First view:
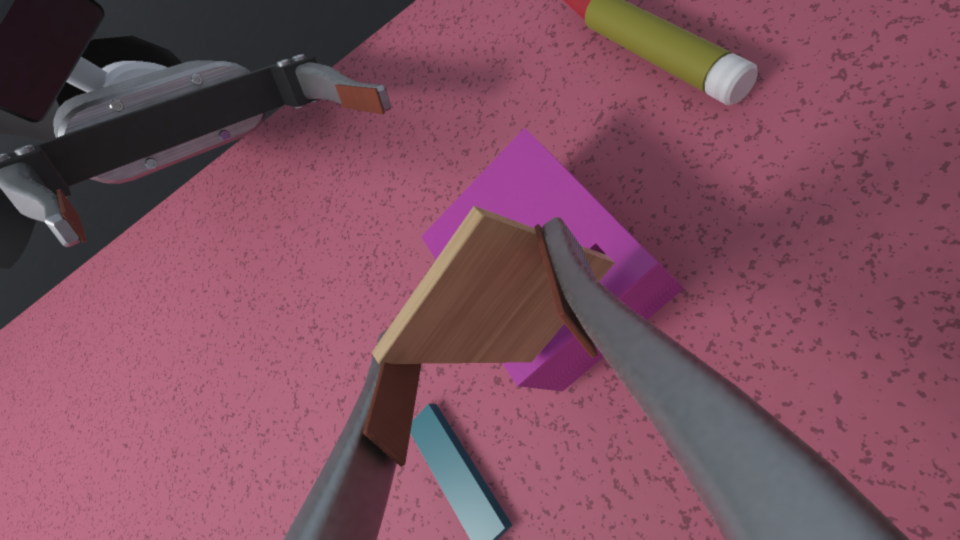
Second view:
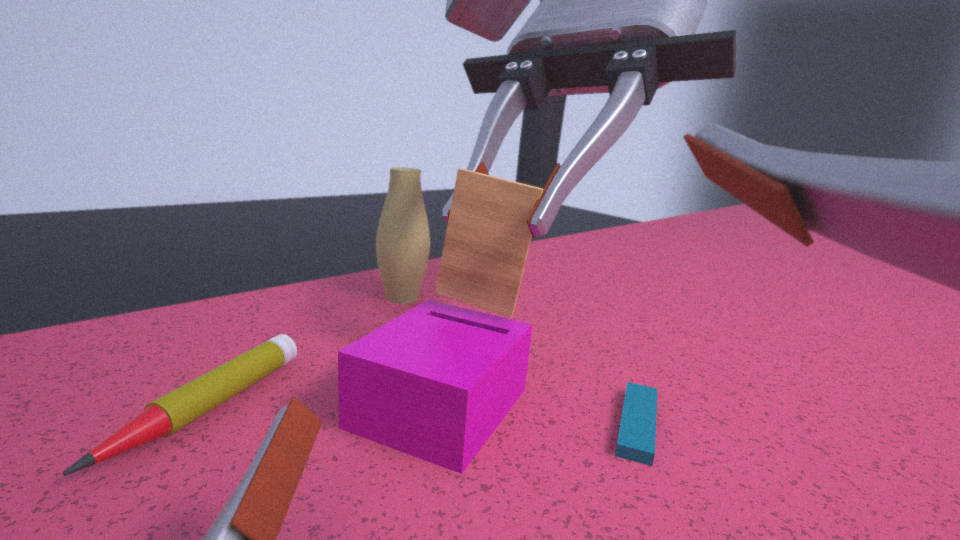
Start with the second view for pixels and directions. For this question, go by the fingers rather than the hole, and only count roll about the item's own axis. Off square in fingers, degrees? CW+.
-15°
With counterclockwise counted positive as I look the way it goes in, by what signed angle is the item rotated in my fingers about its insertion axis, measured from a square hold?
15°
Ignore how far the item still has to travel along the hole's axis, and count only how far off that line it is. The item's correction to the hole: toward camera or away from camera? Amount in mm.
Toward camera, 8 mm.
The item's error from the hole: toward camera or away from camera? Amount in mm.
Away from camera, 8 mm.
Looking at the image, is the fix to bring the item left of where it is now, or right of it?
The fix is to bring it left.
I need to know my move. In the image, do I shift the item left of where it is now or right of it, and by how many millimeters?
Left of it, 2 mm
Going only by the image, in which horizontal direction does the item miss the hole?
Rightward
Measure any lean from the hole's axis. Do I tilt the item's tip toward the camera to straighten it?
Yes.
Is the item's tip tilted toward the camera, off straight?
No.
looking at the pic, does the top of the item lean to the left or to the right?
right
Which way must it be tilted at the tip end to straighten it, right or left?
right
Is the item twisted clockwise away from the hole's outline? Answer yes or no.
No
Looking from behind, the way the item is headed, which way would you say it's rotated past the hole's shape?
Counterclockwise.
